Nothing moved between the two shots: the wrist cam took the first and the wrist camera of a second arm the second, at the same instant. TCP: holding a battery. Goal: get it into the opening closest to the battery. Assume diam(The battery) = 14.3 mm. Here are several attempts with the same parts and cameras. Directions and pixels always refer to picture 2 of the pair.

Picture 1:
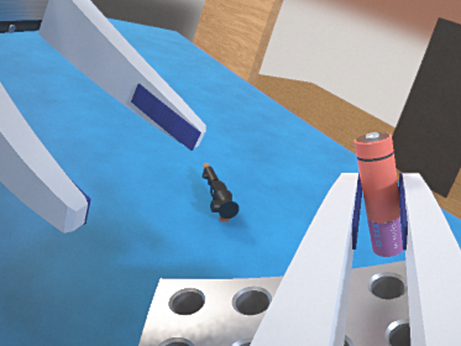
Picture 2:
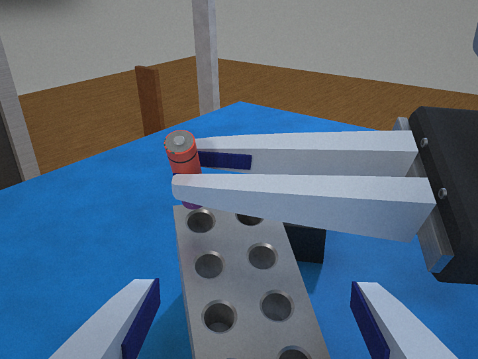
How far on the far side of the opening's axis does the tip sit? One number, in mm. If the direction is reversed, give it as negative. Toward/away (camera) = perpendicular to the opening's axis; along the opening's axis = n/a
0
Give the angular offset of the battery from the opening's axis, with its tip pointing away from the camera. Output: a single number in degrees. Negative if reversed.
8
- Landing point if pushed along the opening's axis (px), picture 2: (195, 220)
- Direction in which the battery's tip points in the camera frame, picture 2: [0.04, 0.52, 0.85]

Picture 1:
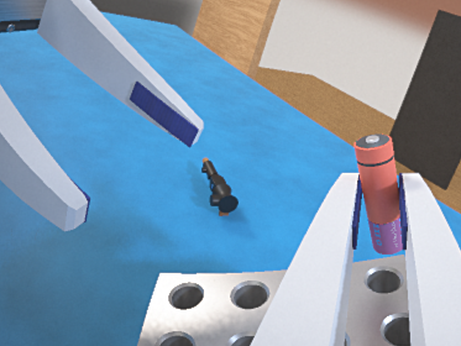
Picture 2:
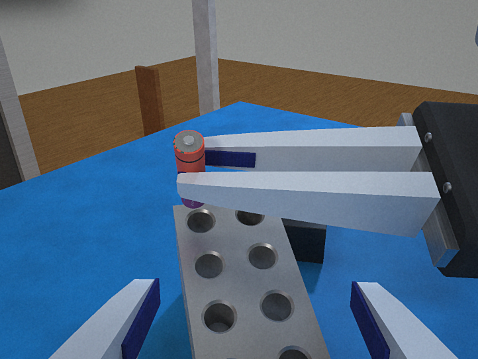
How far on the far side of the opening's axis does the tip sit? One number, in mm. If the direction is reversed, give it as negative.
2
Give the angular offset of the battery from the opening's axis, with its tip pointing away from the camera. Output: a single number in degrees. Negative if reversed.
8
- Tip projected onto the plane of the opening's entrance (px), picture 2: (194, 217)
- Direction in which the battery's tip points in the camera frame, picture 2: [-0.05, 0.52, 0.85]

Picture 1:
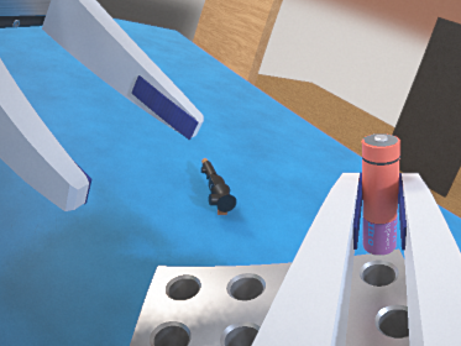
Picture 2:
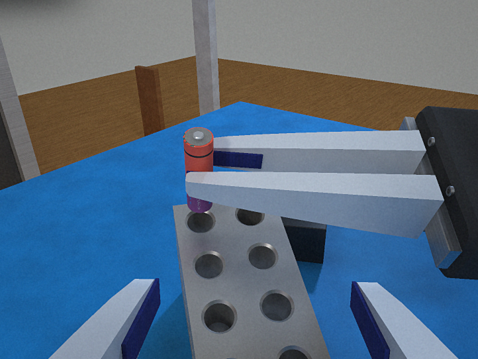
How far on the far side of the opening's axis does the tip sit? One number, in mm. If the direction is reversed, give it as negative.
0
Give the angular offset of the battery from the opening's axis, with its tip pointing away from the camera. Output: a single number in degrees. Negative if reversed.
0
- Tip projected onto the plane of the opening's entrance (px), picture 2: (200, 220)
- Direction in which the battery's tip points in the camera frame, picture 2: [-0.06, 0.64, 0.77]

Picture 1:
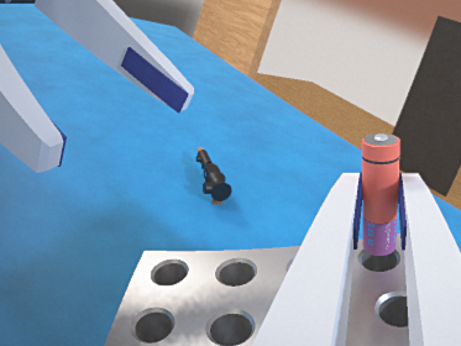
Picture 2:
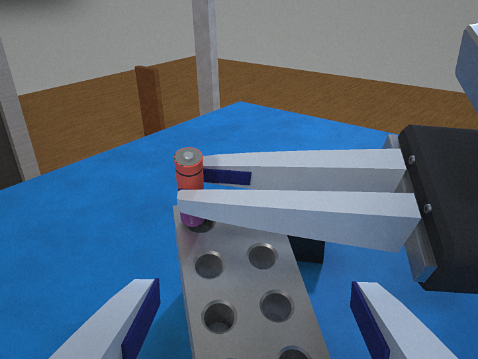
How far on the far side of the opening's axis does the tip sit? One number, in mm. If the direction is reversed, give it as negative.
1
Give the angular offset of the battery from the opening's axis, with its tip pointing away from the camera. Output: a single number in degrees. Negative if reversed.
0
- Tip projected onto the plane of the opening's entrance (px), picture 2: (192, 220)
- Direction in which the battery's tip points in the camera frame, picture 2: [-0.05, 0.64, 0.77]

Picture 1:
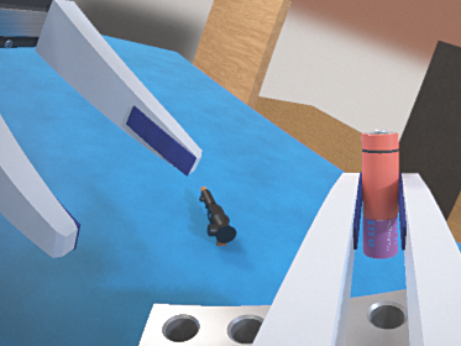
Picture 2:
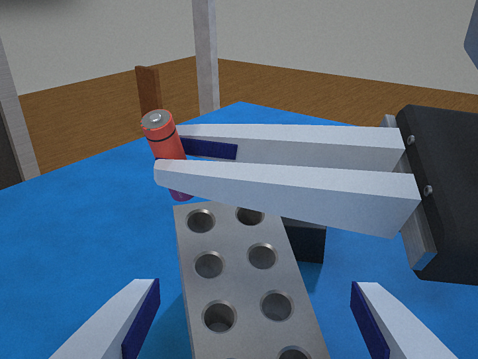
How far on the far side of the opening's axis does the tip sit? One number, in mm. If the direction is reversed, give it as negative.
-2
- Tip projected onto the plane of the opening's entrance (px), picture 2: (186, 224)
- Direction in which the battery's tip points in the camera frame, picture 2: [0.15, 0.63, 0.77]
